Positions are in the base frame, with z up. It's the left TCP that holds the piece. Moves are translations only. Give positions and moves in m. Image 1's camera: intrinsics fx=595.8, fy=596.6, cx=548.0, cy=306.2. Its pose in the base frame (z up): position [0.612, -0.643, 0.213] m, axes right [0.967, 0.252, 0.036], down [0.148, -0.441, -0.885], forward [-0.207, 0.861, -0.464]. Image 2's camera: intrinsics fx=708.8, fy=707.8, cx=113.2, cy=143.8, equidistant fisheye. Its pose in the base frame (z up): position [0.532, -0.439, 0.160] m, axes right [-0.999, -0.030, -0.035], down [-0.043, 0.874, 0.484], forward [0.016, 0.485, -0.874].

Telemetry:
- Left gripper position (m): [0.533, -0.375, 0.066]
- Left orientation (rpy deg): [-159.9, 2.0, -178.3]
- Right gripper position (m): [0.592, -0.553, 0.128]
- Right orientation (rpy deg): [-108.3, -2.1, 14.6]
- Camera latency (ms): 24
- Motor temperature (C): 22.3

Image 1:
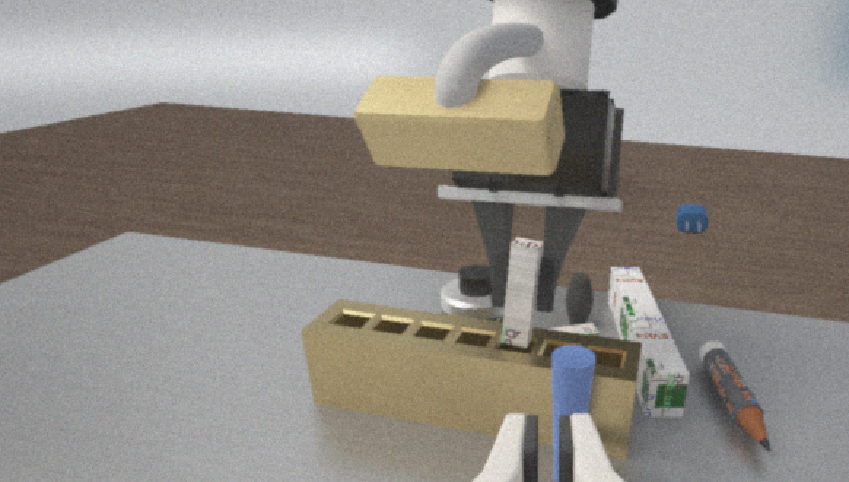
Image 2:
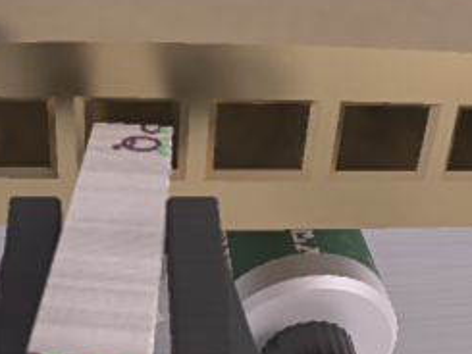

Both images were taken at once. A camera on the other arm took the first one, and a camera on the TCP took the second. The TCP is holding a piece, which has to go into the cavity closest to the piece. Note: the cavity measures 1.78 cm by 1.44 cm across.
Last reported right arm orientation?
[-108.3, -2.1, 14.6]
